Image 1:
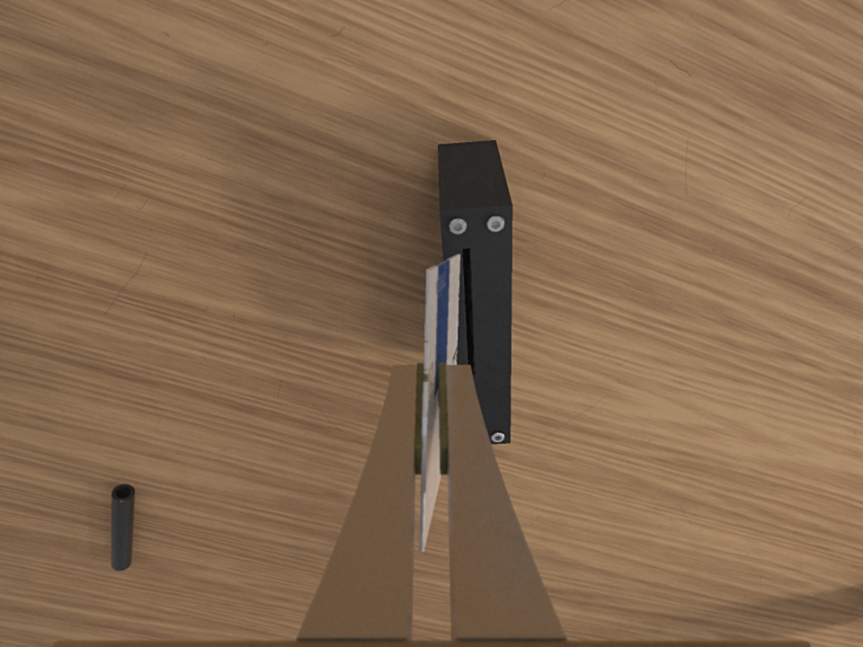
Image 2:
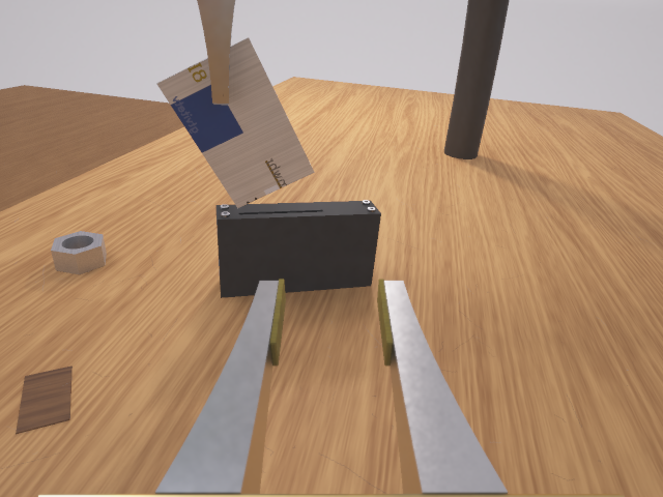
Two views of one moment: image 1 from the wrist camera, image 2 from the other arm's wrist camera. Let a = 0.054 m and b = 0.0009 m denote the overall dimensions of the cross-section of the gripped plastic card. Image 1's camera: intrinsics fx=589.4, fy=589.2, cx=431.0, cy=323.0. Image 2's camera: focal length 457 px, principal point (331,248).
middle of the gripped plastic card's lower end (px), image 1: (456,336)
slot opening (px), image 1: (469,317)
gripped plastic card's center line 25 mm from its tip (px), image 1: (450,351)
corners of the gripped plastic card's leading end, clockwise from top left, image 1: (457,258), (460,258), (454,412), (452,412)
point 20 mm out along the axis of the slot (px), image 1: (472,352)
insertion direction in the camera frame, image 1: [0.00, -0.59, 0.80]
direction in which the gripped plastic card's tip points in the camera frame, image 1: [0.11, -0.15, 0.98]
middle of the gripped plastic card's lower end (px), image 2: (276,190)
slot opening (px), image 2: (282,212)
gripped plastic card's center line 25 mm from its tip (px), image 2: (257,157)
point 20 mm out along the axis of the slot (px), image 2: (282,183)
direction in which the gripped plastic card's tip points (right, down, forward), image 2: [0.37, 0.71, 0.60]
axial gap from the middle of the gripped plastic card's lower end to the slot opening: 17.5 mm
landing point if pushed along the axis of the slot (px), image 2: (275,215)
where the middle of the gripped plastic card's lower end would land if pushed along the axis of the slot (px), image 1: (454,306)
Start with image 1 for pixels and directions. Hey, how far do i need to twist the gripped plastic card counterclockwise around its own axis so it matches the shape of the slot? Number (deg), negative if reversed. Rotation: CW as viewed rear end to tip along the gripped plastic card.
+4
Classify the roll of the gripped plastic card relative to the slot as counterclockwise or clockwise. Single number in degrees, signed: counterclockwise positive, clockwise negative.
-4
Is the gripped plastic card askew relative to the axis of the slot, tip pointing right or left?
right
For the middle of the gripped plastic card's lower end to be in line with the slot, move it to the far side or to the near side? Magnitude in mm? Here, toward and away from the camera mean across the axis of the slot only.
5.1 mm to the far side
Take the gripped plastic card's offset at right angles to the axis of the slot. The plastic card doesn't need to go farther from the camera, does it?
Yes, it does.
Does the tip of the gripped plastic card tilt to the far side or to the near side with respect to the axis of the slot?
far side
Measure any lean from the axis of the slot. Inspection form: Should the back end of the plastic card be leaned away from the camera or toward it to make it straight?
The back end should be leaned 28° away from the camera.
